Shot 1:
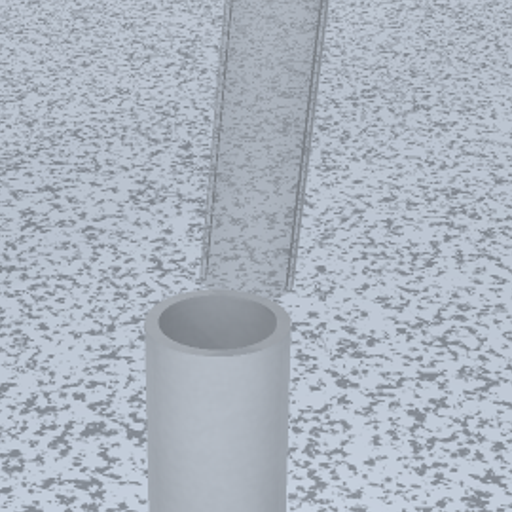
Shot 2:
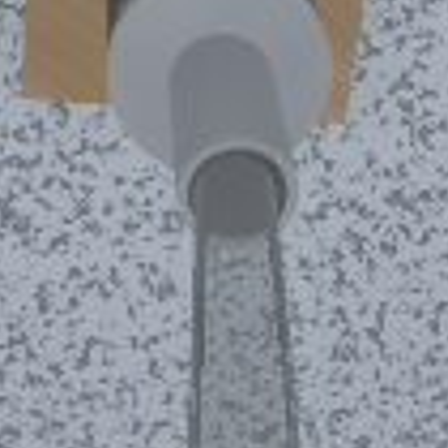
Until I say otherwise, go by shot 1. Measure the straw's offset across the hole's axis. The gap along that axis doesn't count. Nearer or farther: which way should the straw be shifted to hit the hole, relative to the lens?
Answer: Farther
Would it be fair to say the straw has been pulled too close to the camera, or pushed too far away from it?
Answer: pulled
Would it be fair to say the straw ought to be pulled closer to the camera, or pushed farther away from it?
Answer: pushed
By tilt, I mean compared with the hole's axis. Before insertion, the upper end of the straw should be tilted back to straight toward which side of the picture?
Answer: Left
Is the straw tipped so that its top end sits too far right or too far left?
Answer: right
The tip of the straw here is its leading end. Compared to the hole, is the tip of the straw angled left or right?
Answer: Left.
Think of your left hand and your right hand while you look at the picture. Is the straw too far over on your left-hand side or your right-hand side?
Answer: It's too far over on the right-hand side.
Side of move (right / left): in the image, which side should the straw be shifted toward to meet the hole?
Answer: Left
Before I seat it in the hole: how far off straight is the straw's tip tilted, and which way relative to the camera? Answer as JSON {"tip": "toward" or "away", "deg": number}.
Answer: {"tip": "away", "deg": 2}
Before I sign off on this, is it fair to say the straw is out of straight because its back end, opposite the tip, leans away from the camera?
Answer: No
